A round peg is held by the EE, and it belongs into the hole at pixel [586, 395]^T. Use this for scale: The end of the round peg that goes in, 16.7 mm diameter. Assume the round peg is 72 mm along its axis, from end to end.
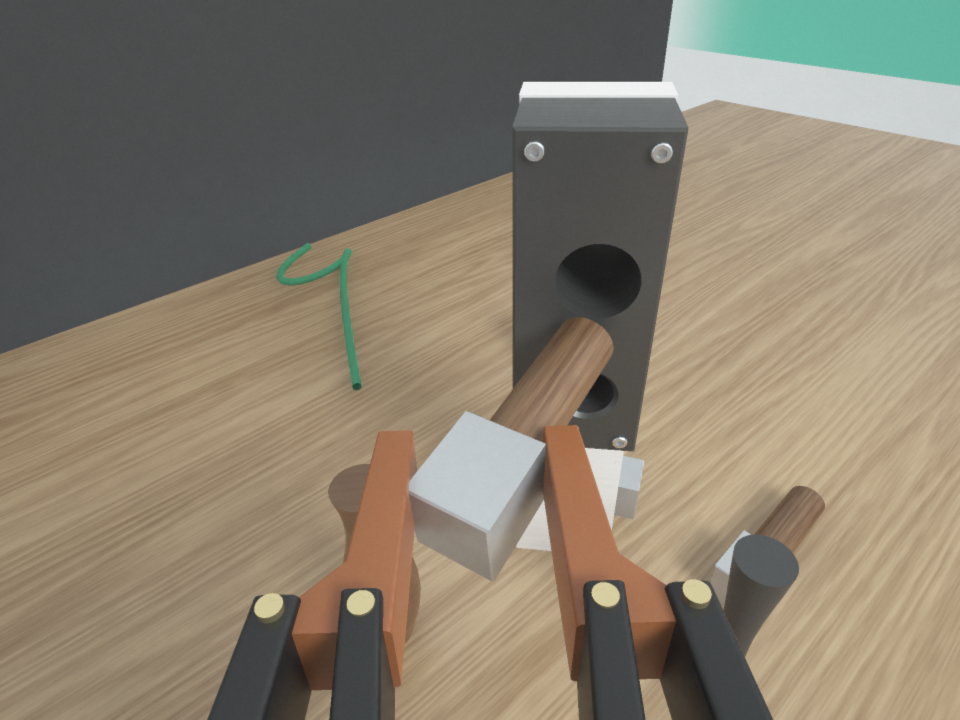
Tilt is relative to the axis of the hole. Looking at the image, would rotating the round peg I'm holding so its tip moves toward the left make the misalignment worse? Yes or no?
No
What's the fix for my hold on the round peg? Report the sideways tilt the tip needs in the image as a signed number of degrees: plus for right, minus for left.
-24°
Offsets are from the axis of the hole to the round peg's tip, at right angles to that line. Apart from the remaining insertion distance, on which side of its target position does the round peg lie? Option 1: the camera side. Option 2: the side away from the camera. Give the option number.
1
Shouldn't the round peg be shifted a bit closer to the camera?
No
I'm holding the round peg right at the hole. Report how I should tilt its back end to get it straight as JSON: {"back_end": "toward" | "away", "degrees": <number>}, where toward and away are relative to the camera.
{"back_end": "toward", "degrees": 5}
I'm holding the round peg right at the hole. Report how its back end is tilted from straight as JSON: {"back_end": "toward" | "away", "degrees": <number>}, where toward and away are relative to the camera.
{"back_end": "away", "degrees": 5}
